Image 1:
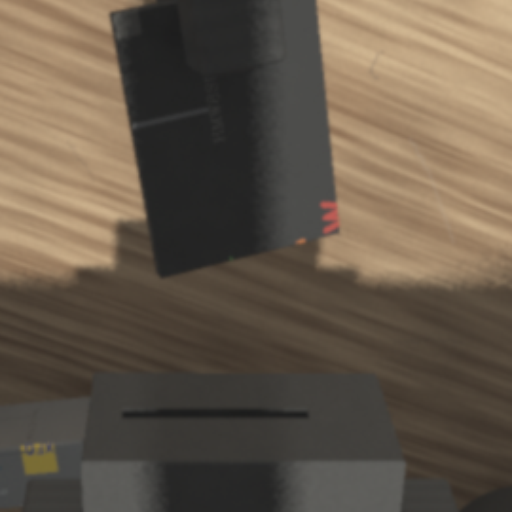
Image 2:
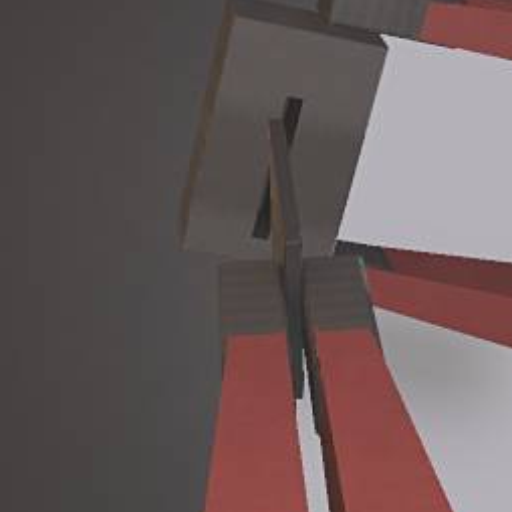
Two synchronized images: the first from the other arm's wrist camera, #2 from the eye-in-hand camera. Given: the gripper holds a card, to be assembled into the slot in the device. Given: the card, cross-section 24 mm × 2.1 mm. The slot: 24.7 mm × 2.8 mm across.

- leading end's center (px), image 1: (249, 253)
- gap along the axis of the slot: 21.3 mm
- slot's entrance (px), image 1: (215, 413)
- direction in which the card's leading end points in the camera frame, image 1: [0.15, 0.86, 0.48]
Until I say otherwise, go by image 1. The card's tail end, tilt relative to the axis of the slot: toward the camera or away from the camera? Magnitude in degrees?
1 degree toward
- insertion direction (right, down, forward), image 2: [-0.10, -0.35, 0.93]
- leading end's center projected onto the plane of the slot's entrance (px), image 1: (244, 403)
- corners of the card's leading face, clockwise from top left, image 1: (156, 274), (333, 229), (340, 233), (160, 279)
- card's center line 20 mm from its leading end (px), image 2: (287, 269)
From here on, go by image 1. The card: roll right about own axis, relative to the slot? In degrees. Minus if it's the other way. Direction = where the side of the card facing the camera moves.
15
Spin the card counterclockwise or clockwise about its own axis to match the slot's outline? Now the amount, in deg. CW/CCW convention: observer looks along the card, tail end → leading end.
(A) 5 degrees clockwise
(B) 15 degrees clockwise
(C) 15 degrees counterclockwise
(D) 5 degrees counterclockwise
B
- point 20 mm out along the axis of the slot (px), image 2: (289, 217)
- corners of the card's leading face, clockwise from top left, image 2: (268, 118), (283, 117), (286, 260), (272, 261)
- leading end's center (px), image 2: (277, 191)
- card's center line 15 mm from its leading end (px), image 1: (232, 138)
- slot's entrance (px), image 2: (277, 169)
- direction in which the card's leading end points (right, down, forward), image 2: [-0.07, -0.50, 0.86]
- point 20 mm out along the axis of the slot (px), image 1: (217, 271)
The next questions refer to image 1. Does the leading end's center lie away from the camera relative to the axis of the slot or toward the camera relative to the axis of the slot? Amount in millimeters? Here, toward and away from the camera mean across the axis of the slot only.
3.1 mm away
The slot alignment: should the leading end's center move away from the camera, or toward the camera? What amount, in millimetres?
3.1 mm toward
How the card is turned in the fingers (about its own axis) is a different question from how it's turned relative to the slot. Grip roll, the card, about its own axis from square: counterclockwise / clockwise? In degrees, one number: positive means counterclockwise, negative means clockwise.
0
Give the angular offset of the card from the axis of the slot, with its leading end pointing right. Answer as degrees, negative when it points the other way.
9
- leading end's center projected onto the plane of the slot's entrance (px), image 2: (265, 143)
